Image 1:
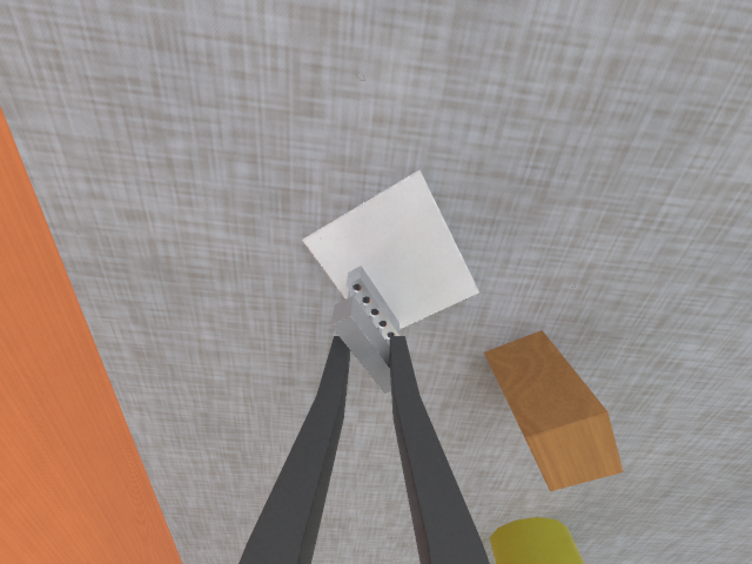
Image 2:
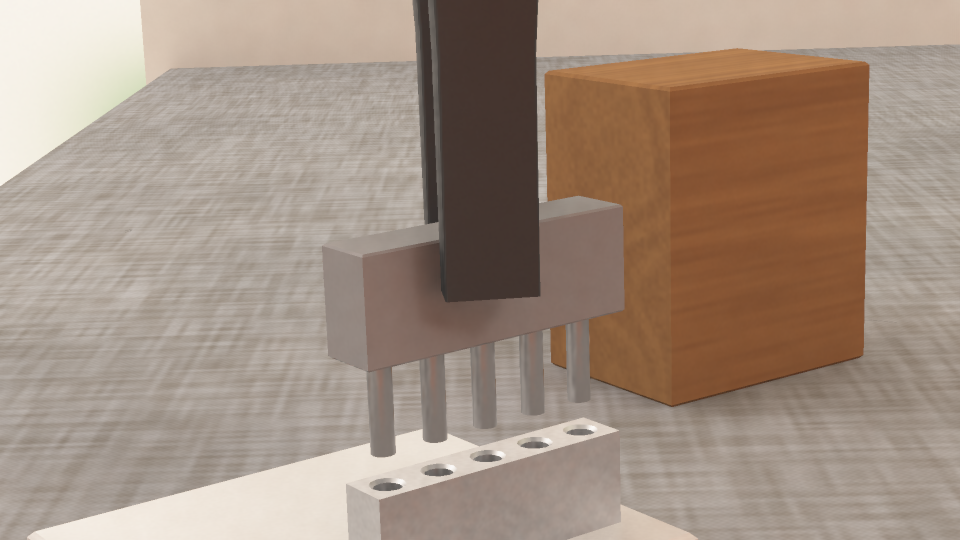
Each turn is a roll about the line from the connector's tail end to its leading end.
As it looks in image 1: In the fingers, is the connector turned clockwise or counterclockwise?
Counterclockwise
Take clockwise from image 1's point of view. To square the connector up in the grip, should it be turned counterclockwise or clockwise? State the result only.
Clockwise
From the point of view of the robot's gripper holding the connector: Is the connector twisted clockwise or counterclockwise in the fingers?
Counterclockwise
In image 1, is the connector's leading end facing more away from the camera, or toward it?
Away
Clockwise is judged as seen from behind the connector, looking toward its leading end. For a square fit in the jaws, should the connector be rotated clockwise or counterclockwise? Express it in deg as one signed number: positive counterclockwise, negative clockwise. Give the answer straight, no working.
-30
